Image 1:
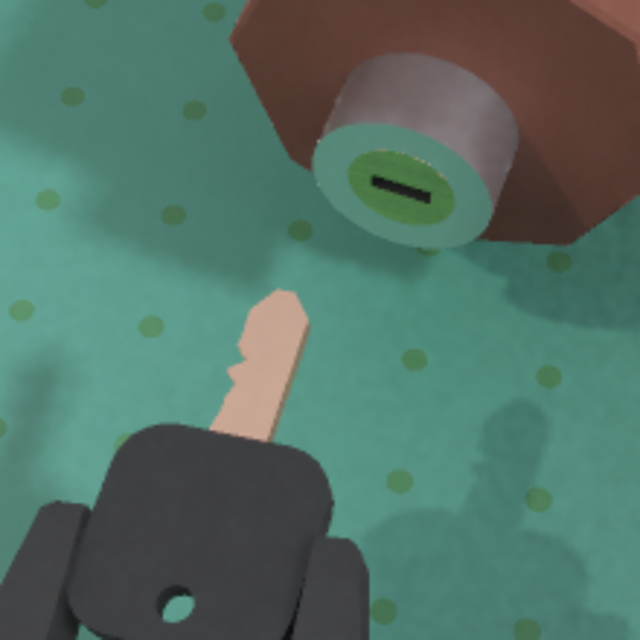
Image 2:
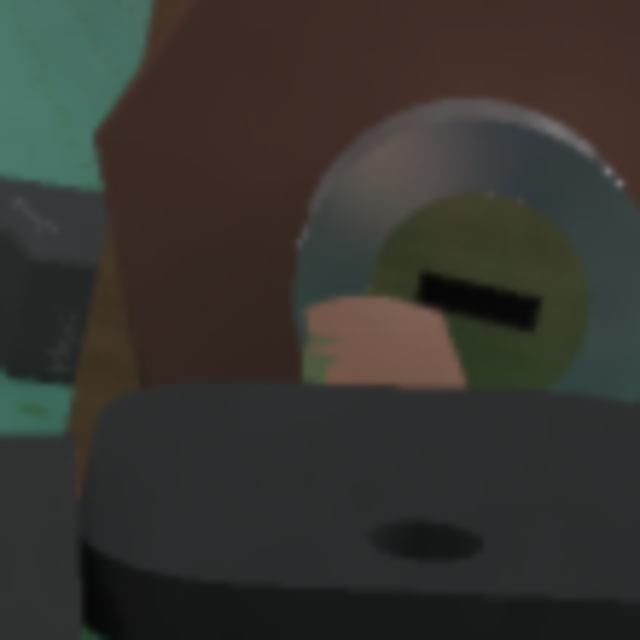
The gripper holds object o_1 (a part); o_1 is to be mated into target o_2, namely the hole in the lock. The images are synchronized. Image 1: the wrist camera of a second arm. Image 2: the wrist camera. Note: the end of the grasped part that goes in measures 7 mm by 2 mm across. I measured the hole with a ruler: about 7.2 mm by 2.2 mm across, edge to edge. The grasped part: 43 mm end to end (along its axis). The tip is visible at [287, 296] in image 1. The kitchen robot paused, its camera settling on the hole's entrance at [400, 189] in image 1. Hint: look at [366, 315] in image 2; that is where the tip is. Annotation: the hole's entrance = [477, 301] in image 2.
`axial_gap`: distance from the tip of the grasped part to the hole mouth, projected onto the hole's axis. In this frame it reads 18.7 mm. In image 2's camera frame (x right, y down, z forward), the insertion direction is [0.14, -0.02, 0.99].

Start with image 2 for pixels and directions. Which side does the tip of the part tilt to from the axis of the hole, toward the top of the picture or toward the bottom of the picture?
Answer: up

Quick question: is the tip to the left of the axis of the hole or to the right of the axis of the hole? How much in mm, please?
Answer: left, 6.5 mm

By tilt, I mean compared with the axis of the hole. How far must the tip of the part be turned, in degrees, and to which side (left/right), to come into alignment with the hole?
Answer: 3 degrees, right

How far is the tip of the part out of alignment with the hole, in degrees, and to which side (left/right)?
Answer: 3 degrees, left

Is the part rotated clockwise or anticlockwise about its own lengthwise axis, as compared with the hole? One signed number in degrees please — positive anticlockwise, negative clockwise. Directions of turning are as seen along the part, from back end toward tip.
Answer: 11

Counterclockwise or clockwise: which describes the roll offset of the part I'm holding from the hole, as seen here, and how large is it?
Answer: Counterclockwise, 11°.

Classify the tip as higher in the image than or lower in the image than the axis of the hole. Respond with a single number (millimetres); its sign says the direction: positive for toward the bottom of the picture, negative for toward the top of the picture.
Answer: -2.9

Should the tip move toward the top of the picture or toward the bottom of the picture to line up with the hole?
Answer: down

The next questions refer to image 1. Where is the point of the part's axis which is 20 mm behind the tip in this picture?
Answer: [232, 454]

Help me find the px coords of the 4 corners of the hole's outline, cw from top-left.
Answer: [371, 174], [431, 192], [429, 203], [370, 185]

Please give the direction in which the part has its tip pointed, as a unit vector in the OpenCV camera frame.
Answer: [0.30, -0.90, 0.32]

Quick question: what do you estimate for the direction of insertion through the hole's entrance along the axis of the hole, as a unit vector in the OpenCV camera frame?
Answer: [0.36, -0.87, 0.33]

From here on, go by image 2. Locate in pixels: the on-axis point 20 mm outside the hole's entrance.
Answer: [496, 382]

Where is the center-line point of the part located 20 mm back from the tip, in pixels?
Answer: [391, 430]

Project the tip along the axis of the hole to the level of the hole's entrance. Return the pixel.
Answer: [367, 249]

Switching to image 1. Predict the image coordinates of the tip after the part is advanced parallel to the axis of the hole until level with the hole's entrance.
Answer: [344, 163]

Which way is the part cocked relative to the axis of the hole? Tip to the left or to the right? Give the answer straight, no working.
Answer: left

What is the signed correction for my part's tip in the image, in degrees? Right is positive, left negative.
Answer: 4°
